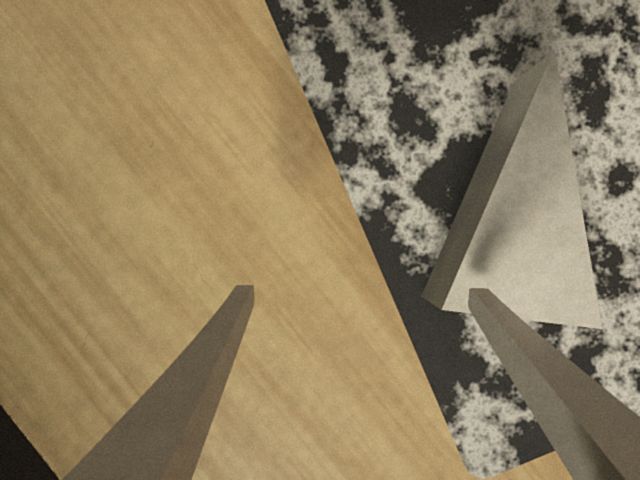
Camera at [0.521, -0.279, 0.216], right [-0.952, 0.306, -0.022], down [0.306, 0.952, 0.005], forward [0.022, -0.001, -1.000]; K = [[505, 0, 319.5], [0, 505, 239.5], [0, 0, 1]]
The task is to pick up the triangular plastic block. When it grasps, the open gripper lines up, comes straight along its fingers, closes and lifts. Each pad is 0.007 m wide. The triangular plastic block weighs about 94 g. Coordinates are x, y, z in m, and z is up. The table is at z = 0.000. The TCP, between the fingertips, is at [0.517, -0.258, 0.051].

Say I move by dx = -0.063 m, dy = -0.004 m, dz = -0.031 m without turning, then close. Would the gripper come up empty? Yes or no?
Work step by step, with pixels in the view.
Open fingertips: [416, 225] and [599, 227]
Their height above the table: 0.019 m
Way in: clear.
The fingers overlap it by 0.022 m from their tips.
Width at the pads: 0.041 m
Once gripped, the pads press on it about 15° from head-on.
Weight: about 94 g
Center of mass: [511, 230]
The pads can hold that.
Answer: No

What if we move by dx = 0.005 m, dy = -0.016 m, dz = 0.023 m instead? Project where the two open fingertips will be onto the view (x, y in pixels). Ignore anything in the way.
[208, 255] and [455, 258]

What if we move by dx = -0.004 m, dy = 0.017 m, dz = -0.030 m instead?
[290, 324] and [471, 326]
